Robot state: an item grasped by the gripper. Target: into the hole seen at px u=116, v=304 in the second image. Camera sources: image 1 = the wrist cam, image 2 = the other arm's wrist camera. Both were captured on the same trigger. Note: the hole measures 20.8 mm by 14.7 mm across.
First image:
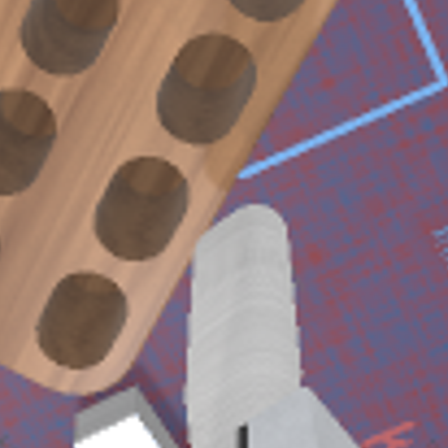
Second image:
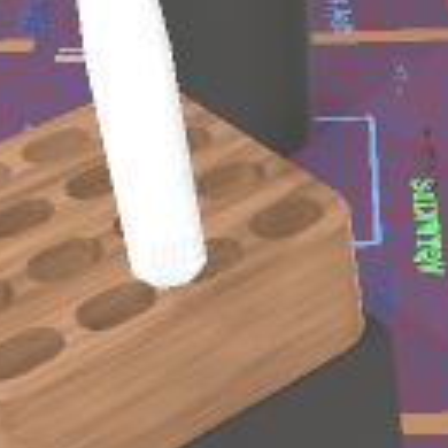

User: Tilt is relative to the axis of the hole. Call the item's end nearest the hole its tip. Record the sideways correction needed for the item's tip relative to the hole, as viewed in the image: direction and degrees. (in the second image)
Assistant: Right, 3°
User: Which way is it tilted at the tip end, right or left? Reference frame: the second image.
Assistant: left
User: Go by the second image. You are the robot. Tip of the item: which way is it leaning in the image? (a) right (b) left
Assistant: b
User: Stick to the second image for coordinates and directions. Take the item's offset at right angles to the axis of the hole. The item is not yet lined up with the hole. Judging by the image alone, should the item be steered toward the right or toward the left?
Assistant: Toward the left
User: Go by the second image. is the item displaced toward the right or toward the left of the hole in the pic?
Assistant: toward the right
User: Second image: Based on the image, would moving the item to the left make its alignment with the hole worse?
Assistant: No
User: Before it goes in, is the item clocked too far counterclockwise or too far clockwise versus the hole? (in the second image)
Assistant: clockwise
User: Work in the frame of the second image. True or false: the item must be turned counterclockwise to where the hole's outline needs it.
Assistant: True
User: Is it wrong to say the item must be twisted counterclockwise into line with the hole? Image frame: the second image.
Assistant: No
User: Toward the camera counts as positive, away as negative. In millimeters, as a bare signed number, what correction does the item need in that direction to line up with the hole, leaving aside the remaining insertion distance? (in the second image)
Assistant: -11.9
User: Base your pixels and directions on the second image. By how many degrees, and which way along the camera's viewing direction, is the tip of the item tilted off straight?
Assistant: 2° away from the camera
